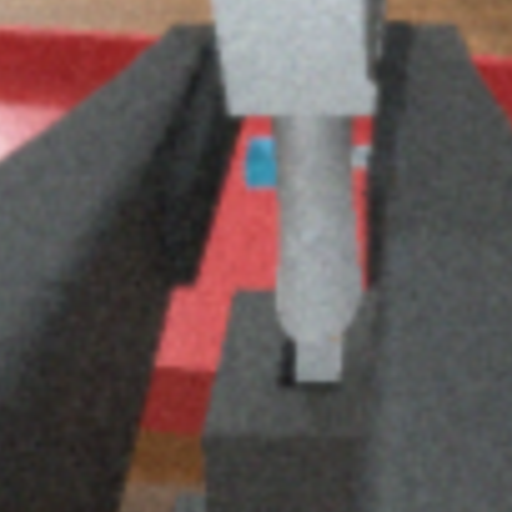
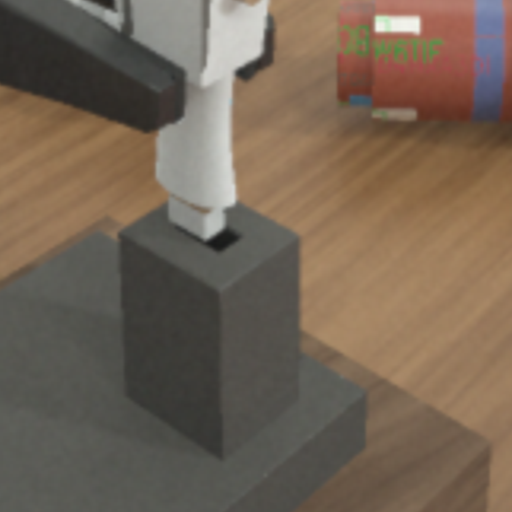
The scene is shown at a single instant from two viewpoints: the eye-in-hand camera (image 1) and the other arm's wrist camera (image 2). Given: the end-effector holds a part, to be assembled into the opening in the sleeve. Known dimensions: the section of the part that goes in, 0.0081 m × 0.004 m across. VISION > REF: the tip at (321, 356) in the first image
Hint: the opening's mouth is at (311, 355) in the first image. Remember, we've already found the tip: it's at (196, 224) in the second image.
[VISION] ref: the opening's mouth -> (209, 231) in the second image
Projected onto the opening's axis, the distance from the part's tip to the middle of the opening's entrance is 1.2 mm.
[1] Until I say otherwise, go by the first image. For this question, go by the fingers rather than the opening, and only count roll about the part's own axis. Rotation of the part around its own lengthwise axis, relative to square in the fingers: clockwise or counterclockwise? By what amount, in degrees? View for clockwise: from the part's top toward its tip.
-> 0 deg
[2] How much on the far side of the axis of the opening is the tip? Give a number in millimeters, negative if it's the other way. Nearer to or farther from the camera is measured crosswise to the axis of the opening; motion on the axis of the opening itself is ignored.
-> -2
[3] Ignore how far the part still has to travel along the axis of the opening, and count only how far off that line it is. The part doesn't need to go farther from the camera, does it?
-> Yes, it does.
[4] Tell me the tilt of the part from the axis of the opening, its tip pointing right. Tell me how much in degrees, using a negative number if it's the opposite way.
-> 0
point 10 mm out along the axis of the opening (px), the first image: (307, 269)
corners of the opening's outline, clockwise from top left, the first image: (289, 325), (340, 325), (333, 386), (280, 386)
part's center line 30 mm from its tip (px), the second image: (192, 60)
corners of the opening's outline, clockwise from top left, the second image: (177, 227), (200, 212), (241, 235), (219, 251)
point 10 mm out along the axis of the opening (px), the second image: (208, 178)
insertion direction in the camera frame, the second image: [-0.03, 0.91, 0.40]
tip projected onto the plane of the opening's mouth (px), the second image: (196, 230)
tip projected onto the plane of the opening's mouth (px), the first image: (322, 366)
